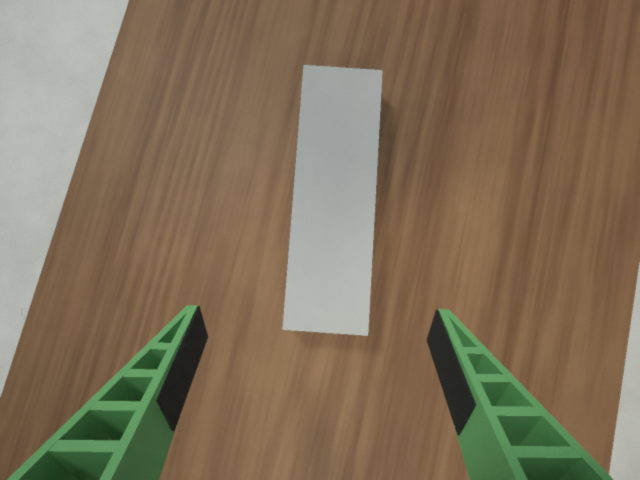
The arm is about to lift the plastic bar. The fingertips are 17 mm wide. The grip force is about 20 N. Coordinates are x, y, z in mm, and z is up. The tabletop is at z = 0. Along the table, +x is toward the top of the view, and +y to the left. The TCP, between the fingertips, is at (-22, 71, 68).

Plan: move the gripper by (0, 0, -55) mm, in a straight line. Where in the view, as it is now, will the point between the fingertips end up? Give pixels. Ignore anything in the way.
(317, 306)

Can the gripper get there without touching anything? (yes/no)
yes

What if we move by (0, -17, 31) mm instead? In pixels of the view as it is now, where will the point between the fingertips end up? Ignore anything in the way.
(377, 341)

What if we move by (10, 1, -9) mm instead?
(315, 294)

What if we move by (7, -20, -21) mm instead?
(364, 299)

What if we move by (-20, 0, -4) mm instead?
(317, 374)

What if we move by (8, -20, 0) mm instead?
(371, 300)

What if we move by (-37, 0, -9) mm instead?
(317, 416)

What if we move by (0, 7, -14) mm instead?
(302, 317)
